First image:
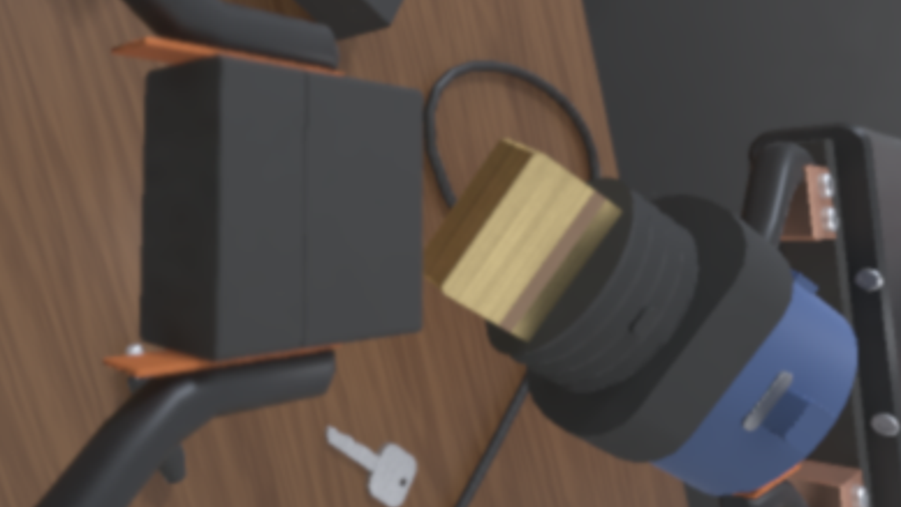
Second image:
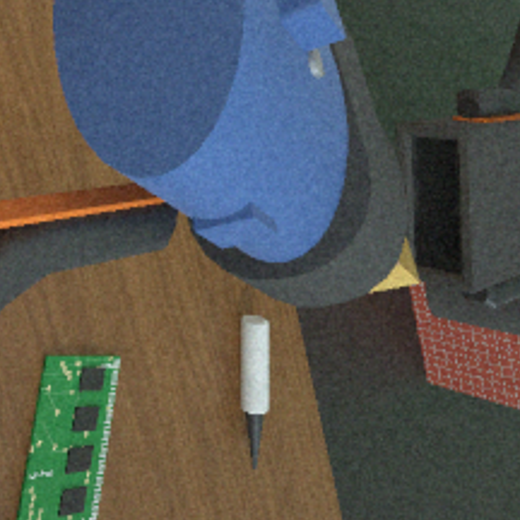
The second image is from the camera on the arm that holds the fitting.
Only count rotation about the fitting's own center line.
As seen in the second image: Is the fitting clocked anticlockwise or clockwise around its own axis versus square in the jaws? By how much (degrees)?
26° anticlockwise
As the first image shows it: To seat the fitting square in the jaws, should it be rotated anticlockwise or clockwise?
Anticlockwise
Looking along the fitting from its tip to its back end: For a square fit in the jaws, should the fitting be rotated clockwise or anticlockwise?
Anticlockwise
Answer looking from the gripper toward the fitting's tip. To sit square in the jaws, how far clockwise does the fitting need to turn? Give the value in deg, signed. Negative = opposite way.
26
